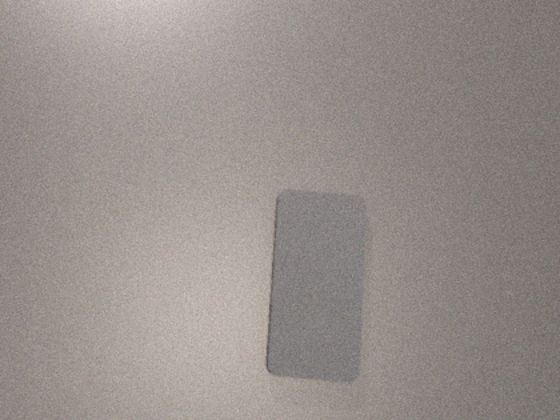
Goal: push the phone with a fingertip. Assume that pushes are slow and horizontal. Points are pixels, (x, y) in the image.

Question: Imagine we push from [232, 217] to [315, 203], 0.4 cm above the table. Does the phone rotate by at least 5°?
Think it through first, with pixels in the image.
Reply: In the image, it goes mostly right.
The center of mass is at [316, 284].
The push's line passes above the center of mass.
Pushing right, above the center of mass, turns it clockwise.
Answer: Yes.
